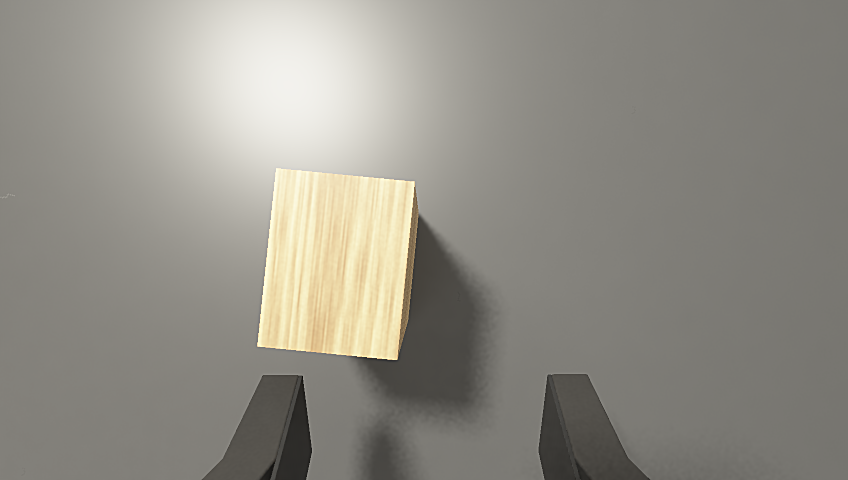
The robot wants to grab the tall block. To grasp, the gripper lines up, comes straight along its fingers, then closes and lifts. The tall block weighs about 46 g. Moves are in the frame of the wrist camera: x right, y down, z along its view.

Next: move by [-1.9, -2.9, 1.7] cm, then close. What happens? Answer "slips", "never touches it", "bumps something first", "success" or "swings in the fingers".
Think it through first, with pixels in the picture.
Open fingertips: [247, 280] and [455, 280]
Their height above the table: 4.4 cm
Way in: clear.
The fingers overlap it by 3.7 cm from their tips.
Width at the pads: 2.9 cm
Once gripped, the pads press on it head-on.
Weight: about 46 g
Center of mass: [358, 262]
The pads can hold that.
Answer: success

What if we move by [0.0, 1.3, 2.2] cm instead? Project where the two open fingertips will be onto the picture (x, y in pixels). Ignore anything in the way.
[324, 439] and [525, 438]

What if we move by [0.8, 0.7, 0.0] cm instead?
[343, 446] and [577, 445]

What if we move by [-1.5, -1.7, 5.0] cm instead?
[289, 313] and [461, 313]
